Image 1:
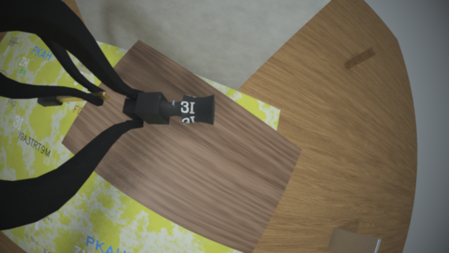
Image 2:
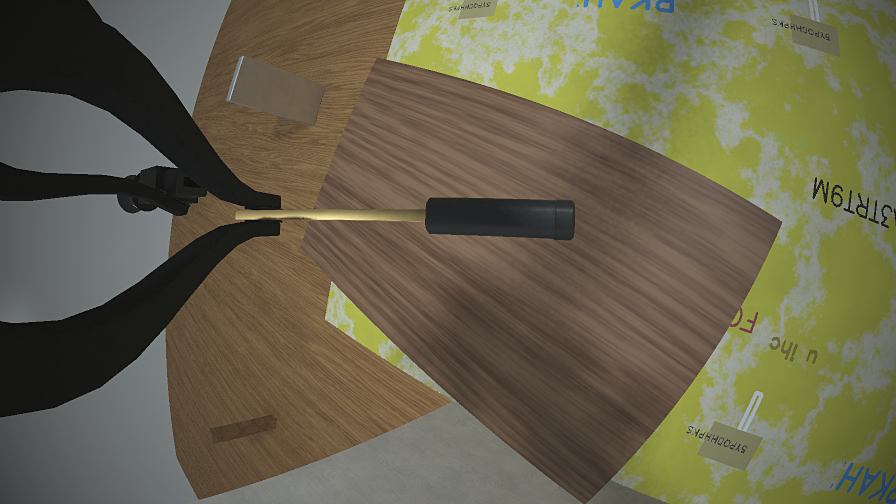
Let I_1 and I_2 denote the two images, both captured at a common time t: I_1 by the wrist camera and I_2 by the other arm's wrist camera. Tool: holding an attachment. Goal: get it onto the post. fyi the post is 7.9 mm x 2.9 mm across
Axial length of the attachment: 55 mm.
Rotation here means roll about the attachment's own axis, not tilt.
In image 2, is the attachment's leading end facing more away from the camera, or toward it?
Toward
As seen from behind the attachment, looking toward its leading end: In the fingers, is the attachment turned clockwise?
Yes
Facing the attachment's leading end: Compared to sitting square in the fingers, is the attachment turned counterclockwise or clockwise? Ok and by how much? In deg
Counterclockwise, 20°
